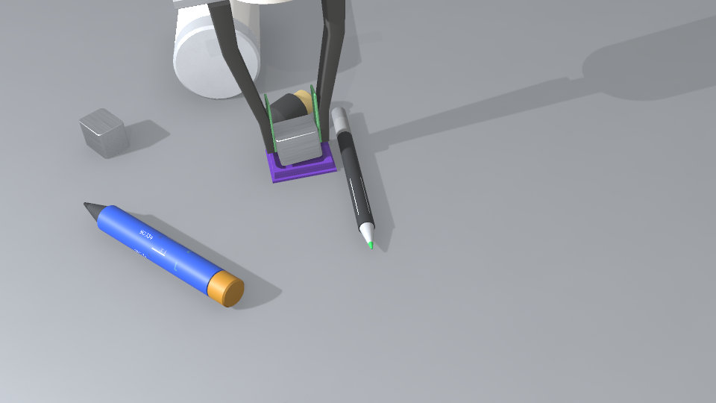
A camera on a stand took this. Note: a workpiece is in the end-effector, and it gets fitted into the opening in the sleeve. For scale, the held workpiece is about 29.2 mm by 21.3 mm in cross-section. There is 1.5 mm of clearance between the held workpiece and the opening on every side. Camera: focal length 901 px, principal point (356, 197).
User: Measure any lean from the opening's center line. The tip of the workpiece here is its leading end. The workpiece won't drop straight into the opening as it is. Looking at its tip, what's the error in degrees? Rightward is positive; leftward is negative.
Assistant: +3.4°

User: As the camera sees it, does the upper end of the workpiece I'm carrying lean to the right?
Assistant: No
